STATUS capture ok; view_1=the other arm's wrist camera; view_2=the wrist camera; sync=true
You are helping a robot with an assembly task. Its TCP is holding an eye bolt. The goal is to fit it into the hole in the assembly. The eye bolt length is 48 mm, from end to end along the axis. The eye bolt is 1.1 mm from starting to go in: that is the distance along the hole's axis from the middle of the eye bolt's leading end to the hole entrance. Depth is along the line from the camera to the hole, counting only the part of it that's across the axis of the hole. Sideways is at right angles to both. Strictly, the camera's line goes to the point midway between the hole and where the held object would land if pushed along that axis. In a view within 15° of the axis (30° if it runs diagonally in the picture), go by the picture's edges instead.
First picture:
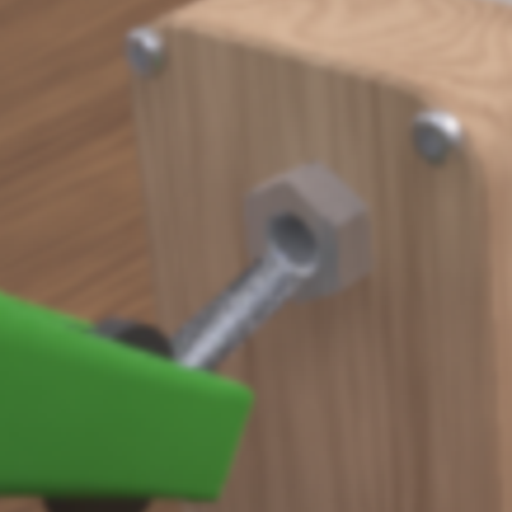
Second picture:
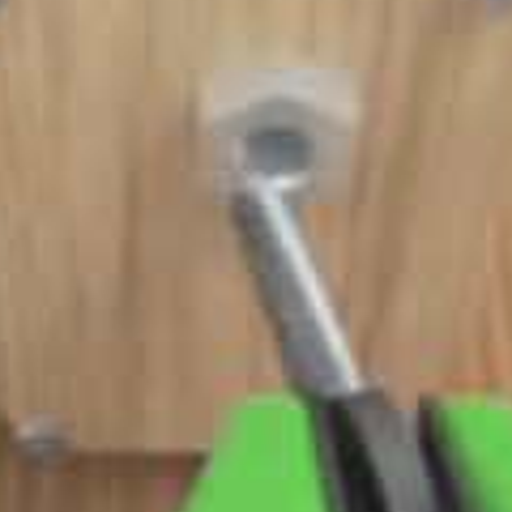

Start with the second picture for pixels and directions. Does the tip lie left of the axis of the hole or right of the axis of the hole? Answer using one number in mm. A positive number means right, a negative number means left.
-2.0

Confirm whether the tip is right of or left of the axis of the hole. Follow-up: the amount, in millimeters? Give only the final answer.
left, 2.0 mm

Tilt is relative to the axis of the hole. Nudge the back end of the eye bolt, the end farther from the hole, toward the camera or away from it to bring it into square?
Away from it

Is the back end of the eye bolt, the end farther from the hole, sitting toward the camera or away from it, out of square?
Toward the camera

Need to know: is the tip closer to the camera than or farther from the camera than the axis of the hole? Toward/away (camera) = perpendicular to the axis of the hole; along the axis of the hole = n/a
farther

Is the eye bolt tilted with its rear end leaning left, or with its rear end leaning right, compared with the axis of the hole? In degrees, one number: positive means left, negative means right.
-14

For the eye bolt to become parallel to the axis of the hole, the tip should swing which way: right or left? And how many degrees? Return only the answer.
right, 14°

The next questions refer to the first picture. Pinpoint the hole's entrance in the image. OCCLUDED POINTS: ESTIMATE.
(291, 242)

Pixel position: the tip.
(276, 276)

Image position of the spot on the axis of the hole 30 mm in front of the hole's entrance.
(107, 354)

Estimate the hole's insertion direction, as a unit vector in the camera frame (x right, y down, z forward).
[0.69, -0.33, 0.64]

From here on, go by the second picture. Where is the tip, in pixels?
(257, 200)

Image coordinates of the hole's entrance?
(277, 158)

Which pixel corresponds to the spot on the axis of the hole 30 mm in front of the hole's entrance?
(287, 436)

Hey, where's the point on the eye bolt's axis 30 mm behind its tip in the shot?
(352, 459)

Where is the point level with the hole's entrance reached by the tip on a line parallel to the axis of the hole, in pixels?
(256, 191)

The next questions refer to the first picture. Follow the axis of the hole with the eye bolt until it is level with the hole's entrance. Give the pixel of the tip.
(282, 272)

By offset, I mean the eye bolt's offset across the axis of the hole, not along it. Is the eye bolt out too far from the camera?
Yes

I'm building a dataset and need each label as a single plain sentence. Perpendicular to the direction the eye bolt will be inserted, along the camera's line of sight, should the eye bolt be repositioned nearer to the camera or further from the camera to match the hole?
It should be repositioned nearer to the camera.

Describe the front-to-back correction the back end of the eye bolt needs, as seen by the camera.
Leaning away from the camera

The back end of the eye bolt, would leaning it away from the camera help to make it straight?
Yes
